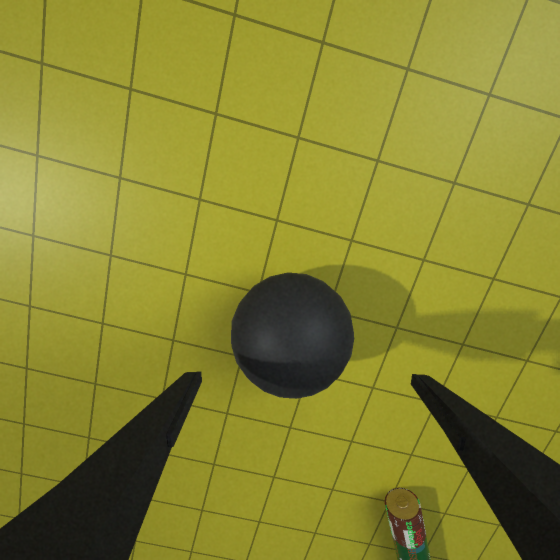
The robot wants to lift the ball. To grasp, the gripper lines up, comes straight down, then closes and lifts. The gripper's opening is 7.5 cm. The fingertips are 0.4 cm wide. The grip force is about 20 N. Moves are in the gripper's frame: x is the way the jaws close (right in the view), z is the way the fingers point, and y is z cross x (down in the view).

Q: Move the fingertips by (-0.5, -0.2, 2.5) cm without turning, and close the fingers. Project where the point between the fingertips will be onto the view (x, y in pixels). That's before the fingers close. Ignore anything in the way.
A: (291, 339)

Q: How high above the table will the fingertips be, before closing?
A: 3.3 cm

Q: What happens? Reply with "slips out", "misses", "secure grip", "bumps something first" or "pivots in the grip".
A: secure grip

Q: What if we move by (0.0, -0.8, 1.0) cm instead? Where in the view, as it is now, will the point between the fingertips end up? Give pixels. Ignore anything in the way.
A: (304, 345)

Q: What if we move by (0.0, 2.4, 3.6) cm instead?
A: (298, 377)
